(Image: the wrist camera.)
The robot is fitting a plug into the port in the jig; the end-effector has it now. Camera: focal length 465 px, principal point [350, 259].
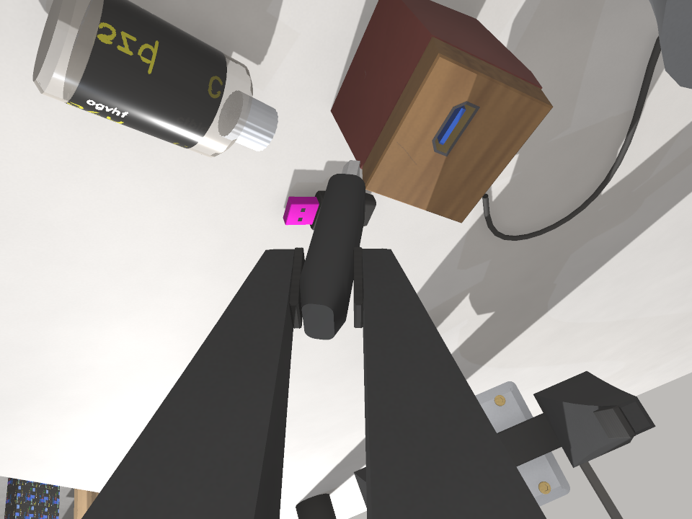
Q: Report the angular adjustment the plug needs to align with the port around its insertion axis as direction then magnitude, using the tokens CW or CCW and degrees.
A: CW 23.9
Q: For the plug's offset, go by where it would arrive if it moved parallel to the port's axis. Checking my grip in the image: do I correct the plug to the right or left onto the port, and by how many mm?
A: Right, 29.2 mm
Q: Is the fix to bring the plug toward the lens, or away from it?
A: Toward the lens, 8.6 mm.
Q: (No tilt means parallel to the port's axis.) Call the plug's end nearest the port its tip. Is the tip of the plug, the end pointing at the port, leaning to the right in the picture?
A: Yes
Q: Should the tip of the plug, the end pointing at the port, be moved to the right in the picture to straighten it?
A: No
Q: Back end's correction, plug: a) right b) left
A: a
